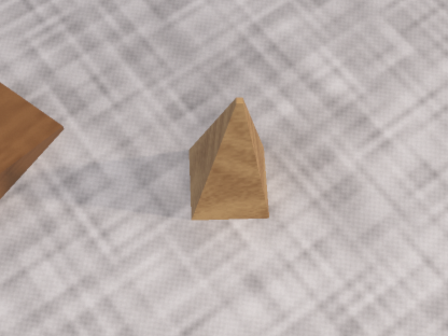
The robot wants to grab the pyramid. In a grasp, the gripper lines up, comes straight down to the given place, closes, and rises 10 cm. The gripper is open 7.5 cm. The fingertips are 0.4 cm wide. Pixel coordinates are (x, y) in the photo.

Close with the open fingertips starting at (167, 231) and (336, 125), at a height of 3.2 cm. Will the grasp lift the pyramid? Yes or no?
No
